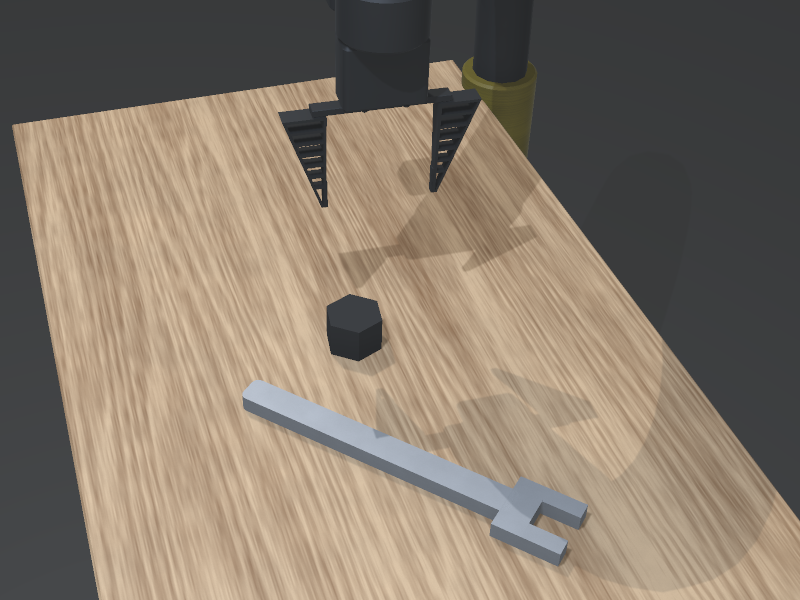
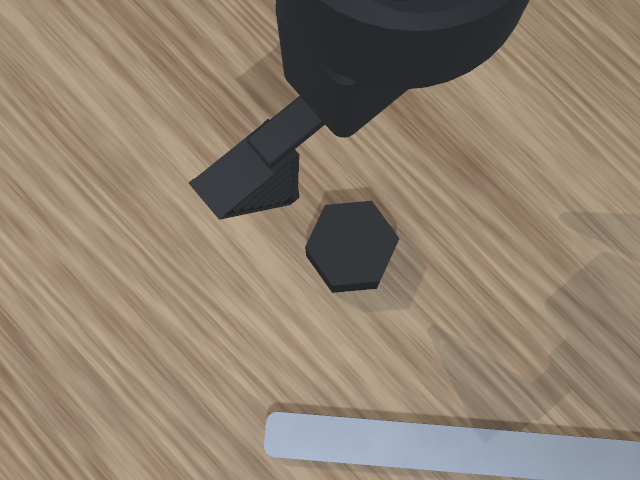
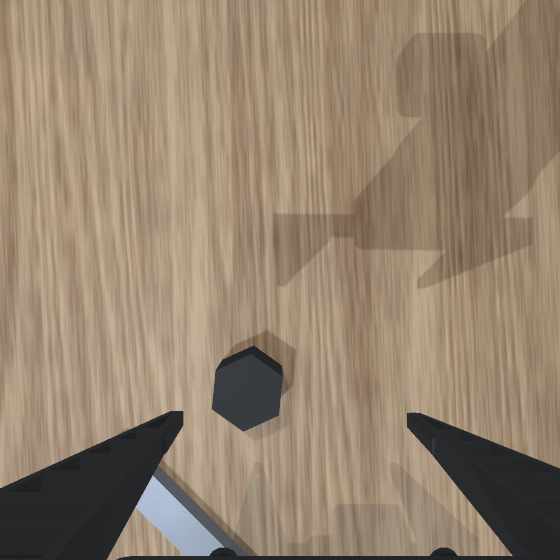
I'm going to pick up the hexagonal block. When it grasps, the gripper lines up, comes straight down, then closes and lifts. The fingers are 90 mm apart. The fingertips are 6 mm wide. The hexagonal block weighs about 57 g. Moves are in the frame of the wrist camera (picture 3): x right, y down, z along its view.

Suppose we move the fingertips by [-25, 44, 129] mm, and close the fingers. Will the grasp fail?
Yes.
